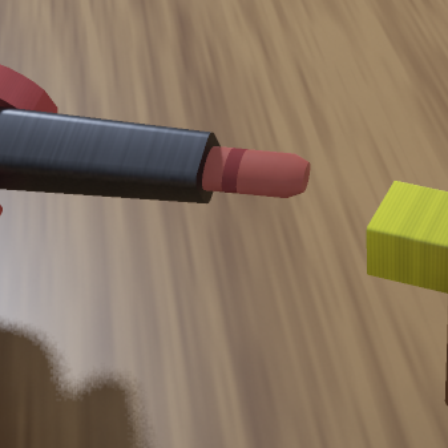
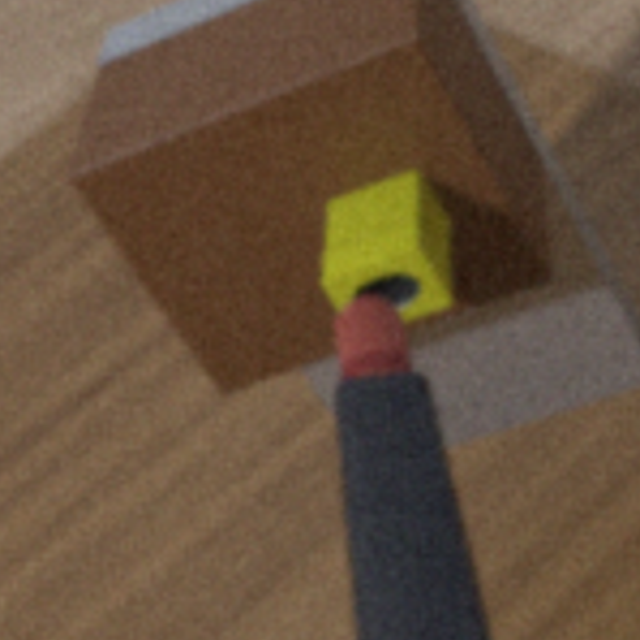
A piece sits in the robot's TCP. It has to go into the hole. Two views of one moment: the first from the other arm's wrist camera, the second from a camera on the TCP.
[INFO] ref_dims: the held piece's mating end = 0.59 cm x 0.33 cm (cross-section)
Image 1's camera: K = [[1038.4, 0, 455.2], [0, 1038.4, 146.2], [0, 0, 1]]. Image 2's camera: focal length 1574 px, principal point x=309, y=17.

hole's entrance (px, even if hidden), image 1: x=381, y=227
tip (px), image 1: x=306, y=177
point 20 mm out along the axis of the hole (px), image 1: x=233, y=194
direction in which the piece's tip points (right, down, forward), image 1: [0.99, 0.09, -0.13]
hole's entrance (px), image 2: x=386, y=293
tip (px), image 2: x=366, y=306
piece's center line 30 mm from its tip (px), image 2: x=411, y=577
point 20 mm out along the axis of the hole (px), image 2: x=382, y=451
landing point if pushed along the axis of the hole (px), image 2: x=369, y=240
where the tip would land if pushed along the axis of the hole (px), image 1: x=377, y=192
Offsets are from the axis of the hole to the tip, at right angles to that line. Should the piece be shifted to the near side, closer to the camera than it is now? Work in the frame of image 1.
No
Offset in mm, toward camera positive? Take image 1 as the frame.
5.1 mm
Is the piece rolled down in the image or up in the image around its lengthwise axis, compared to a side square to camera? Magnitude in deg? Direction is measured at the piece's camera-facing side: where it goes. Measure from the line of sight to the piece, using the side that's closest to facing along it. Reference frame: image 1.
up, 28°
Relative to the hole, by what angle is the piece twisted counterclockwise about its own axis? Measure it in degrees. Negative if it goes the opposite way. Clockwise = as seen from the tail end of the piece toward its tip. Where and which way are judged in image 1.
-24
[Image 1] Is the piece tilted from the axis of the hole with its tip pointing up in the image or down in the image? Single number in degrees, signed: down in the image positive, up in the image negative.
-7
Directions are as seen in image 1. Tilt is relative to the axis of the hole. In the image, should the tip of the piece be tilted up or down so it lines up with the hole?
down
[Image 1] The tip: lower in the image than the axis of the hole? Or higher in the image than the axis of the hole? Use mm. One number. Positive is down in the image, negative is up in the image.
-4.0
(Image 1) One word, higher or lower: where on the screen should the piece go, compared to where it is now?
lower
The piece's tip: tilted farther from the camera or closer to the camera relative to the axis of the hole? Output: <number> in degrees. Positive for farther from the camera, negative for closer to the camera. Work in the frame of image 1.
5
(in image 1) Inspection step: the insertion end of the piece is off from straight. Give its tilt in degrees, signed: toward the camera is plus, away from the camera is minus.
-5°
